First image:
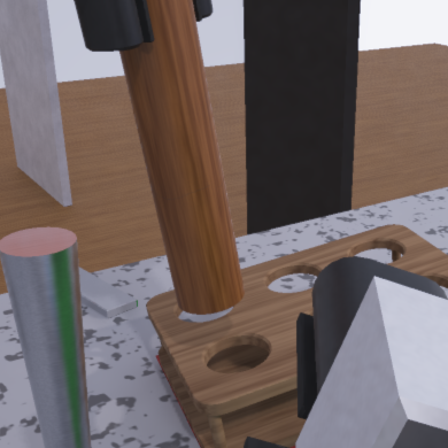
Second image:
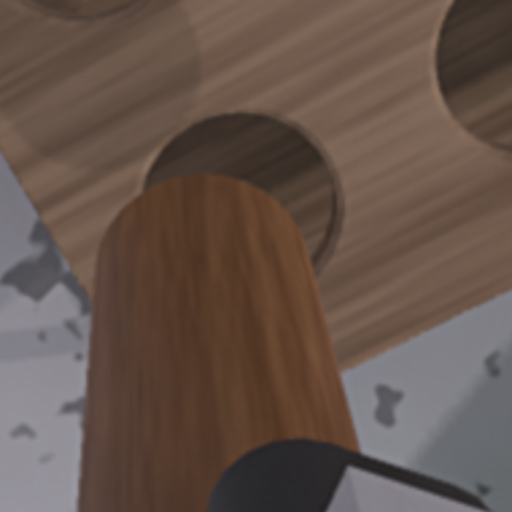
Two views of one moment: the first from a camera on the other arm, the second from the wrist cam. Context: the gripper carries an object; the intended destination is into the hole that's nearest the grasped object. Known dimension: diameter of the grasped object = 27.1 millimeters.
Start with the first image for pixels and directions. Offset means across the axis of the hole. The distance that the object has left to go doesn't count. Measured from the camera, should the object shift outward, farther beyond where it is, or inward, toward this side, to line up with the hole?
Inward
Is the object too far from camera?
Yes
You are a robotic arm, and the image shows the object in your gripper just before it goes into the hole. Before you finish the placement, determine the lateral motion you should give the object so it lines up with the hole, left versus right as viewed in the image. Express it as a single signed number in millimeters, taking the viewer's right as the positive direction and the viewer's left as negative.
+5.7 mm
